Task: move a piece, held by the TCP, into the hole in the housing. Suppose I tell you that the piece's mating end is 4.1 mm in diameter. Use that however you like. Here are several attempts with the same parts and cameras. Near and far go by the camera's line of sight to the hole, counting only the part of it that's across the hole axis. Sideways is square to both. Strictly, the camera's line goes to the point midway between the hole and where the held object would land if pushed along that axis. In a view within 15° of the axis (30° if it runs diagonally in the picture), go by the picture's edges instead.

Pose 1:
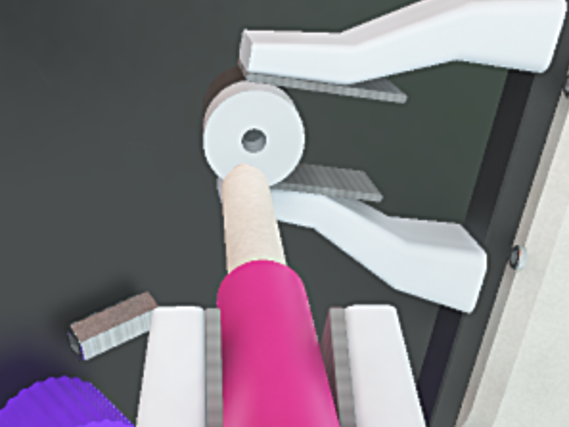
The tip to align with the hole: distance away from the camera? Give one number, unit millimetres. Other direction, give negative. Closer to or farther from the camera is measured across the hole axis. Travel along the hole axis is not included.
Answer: -3
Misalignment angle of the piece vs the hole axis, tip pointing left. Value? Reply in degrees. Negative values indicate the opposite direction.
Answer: -0.5
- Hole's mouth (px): (254, 140)

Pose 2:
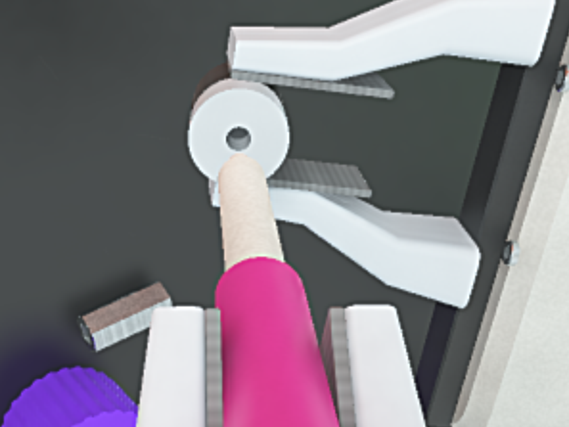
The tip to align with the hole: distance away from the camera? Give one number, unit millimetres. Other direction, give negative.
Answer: -2
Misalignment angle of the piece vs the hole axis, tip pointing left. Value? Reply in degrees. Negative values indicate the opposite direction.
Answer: 2.0
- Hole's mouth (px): (238, 138)

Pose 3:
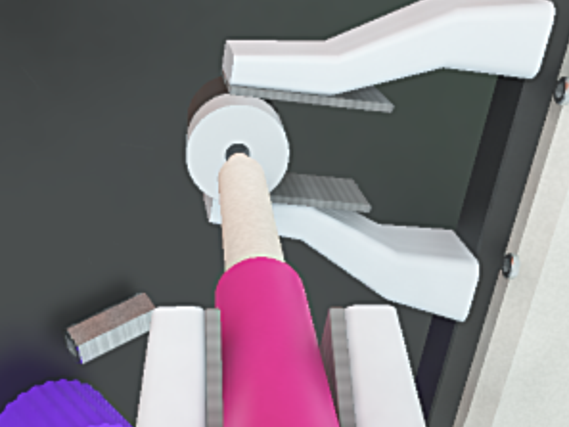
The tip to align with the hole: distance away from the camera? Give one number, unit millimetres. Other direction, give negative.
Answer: 0
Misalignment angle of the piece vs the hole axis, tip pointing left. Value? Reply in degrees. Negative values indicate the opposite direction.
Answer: 0.0
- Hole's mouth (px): (237, 155)

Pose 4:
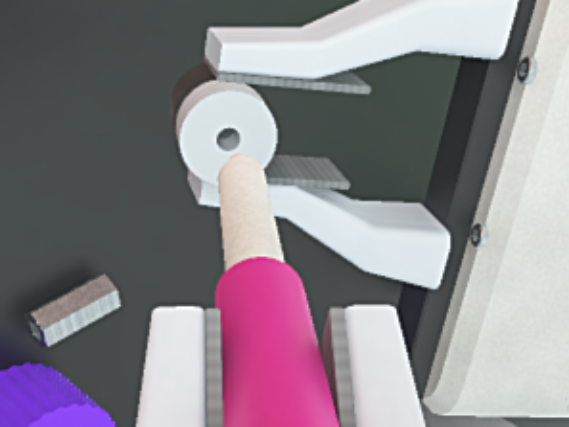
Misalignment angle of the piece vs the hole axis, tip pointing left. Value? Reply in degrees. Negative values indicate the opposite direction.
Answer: -4.5
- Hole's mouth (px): (228, 139)

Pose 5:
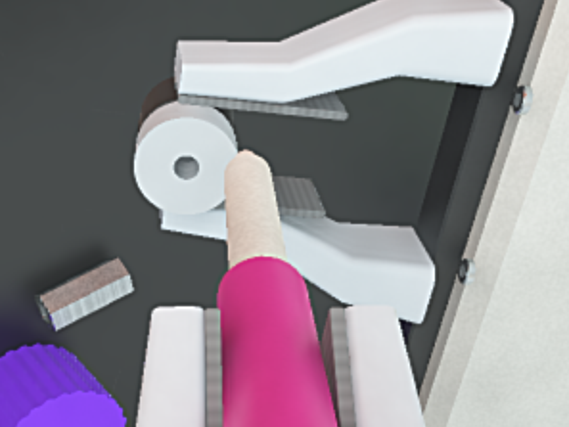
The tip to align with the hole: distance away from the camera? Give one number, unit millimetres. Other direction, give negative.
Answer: 1
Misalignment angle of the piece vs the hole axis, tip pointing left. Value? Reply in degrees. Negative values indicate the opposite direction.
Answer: -0.5
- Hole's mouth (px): (186, 167)

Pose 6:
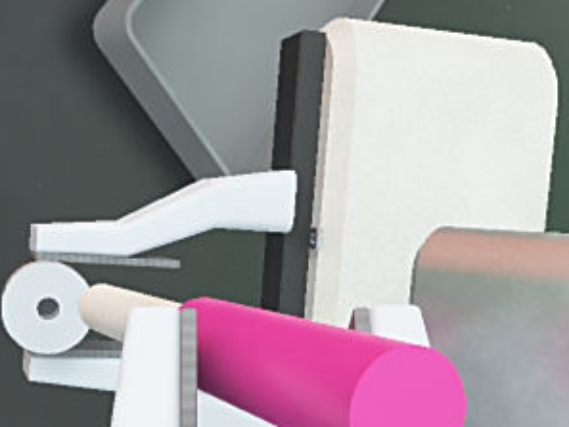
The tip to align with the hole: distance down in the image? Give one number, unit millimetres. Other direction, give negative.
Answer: 3
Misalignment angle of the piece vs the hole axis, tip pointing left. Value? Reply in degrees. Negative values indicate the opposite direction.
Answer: 10.2
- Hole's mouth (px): (48, 308)
